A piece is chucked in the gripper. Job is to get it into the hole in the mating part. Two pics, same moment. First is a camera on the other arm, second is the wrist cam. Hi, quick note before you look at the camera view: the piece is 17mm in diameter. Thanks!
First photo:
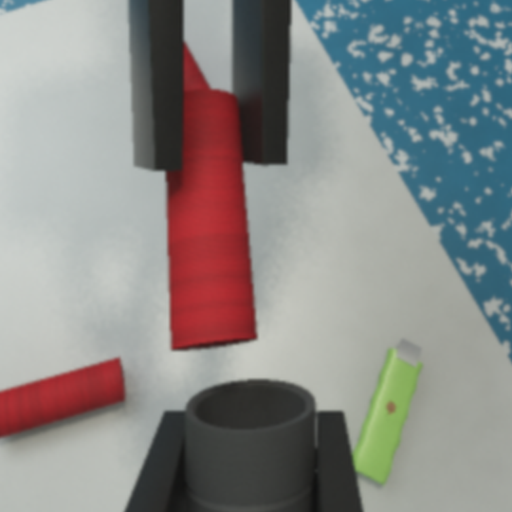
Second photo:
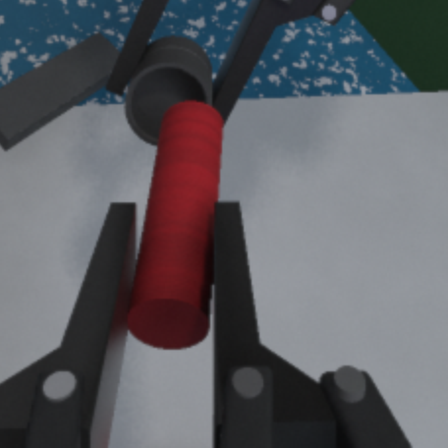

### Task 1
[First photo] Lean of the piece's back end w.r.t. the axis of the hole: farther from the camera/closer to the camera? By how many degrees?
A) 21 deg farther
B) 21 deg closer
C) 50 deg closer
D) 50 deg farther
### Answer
A
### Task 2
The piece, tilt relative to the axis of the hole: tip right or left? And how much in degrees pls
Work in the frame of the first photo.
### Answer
Right, 4 deg
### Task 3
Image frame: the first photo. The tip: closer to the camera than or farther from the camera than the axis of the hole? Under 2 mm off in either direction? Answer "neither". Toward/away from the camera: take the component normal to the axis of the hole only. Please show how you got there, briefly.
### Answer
The first photo: tip at (214, 344), hole at (250, 403)
The second photo: tip at (192, 124), hole at (168, 105)
Let g be the gap along the axis, d the offset away from the first photo's camera, and s the offset to the right in the first photo
s ≈ -7.0 mm
In the first photo it looks 10.3 mm out along the axis: 0.93 g + 0.36 d + 0.01 s = 10.3
In the second photo it looks 3.9 mm out along the axis: 0.43 g + 0.89 d - 0.18 s = 3.9
Solving: g = 12.3 mm, d = -3.0 mm
So: Closer
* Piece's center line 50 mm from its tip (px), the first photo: (201, 105)
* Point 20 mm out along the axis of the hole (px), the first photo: (249, 297)
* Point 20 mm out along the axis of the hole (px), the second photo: (162, 140)
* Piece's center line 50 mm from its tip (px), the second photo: (168, 321)
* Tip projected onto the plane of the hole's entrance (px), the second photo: (194, 104)
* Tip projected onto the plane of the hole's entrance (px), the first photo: (214, 411)
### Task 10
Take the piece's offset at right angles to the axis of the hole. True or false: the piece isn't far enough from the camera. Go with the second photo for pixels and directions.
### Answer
True
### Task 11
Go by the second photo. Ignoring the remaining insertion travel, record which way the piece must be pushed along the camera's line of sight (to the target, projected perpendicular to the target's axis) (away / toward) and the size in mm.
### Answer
Away, 1.1 mm
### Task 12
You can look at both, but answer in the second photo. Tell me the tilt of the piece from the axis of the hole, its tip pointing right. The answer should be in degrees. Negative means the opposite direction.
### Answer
+1
